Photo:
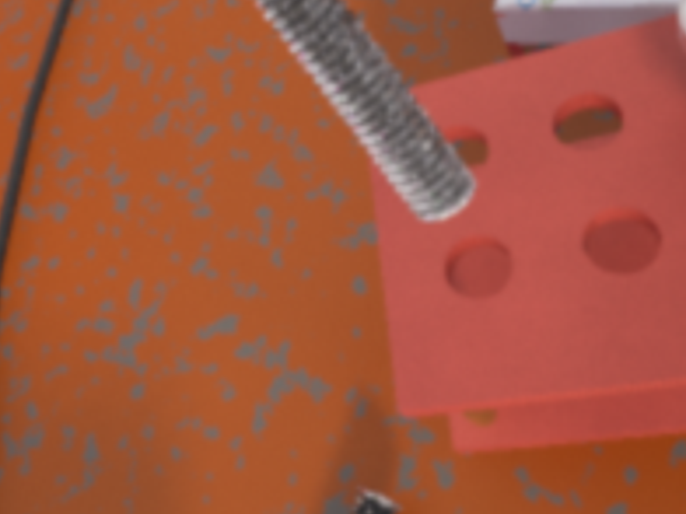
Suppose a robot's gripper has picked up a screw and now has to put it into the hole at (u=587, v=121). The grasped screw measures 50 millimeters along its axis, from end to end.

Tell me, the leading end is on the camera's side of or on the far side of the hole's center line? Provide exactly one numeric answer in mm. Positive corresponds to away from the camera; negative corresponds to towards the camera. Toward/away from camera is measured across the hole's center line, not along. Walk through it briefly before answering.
Leading end at (446, 199), hole at (587, 121)
Gap along the axis ≈ 24.6 mm
Pushed straight in, it lands at (490, 270)
Its miss has a component of 111.8 px towards the camera
Scale that way ≈ 6.47 px/mm
Offset = 111.8 / 6.47 = 17.3 mm
=> -17.3
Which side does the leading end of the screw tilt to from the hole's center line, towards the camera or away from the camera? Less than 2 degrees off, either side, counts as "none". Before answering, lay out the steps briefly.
If it were straight, the screw would be seen about 28° from end-on
It's seen about 60° from end-on
Its upper end leans 60 - 28 = 32° away from the camera, so its leading end points towards the camera
=> Towards
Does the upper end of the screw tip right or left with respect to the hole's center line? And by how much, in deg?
Left, 11 degrees
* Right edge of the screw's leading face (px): (476, 183)
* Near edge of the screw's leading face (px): (446, 218)
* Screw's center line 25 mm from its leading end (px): (321, 31)
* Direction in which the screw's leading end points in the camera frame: [0.61, 0.73, 0.31]
